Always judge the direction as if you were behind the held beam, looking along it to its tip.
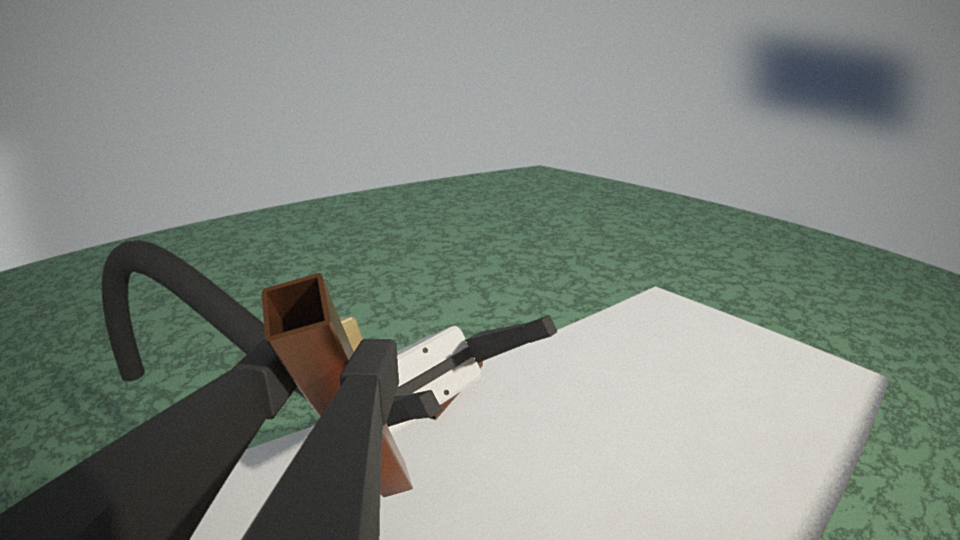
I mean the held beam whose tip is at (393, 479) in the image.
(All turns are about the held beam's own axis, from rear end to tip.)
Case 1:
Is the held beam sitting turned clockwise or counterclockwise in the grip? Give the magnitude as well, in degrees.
20° counterclockwise
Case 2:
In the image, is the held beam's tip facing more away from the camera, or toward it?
Away
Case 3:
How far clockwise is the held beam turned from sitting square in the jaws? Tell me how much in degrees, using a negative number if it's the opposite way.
-20
